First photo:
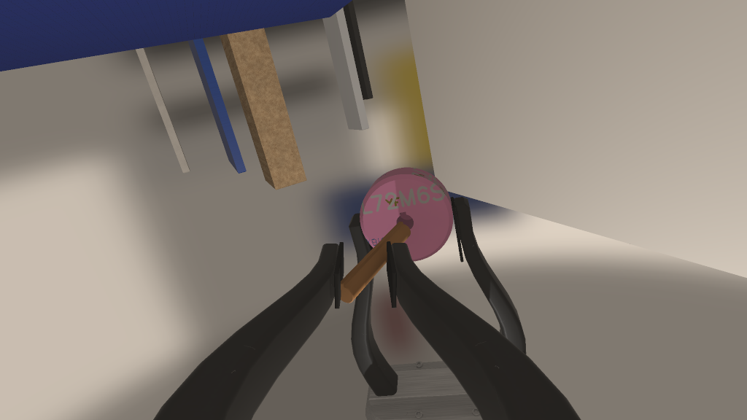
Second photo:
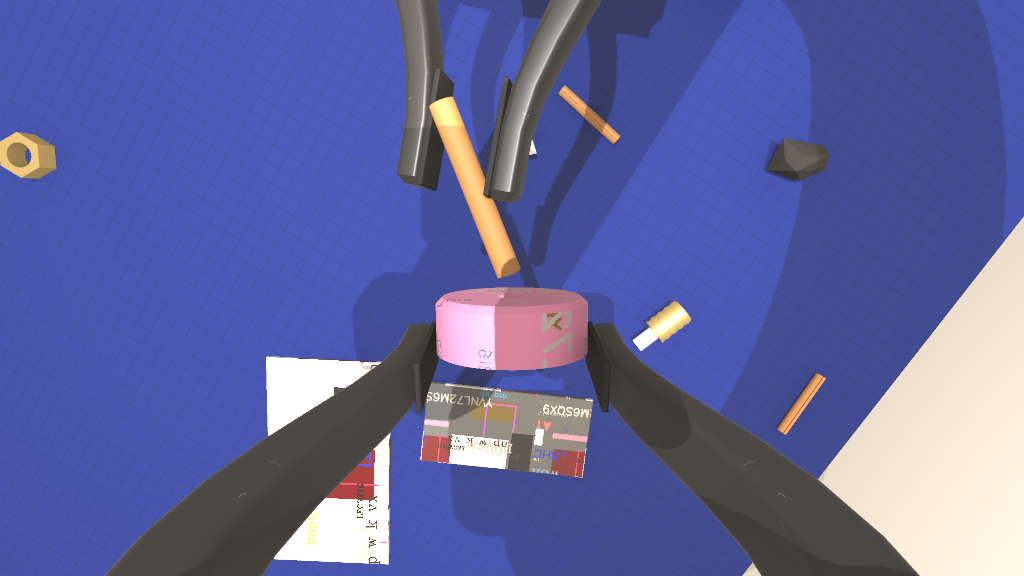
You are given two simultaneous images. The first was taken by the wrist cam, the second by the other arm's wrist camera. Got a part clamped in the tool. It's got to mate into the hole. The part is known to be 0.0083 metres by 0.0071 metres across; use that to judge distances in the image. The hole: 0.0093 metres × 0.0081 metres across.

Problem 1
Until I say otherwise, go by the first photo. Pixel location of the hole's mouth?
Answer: x=405, y=222

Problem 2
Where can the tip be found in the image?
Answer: x=403, y=230

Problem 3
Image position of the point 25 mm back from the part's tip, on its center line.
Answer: x=377, y=258

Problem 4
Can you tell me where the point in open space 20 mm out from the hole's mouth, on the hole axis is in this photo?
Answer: x=401, y=239

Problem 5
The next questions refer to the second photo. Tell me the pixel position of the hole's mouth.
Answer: x=510, y=296

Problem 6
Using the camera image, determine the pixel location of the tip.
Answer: x=509, y=273

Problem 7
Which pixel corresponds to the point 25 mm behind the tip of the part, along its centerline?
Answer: x=476, y=190

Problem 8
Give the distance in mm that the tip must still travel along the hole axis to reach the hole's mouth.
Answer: 6.6 mm

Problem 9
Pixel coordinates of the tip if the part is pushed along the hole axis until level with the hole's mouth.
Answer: x=509, y=296

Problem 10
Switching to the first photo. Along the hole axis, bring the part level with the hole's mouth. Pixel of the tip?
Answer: x=404, y=225

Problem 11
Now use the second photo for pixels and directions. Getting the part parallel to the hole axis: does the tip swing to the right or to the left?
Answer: left

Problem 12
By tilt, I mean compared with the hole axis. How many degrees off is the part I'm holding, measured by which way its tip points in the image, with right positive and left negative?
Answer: 21.1°

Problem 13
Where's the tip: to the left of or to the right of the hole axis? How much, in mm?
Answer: left, 0.4 mm

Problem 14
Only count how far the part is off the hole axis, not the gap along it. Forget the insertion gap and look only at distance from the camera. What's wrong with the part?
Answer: Too close to the camera.

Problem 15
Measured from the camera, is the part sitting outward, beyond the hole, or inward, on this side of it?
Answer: Inward

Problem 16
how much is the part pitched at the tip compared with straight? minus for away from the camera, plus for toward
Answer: -3.7°

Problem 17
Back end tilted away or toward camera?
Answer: toward
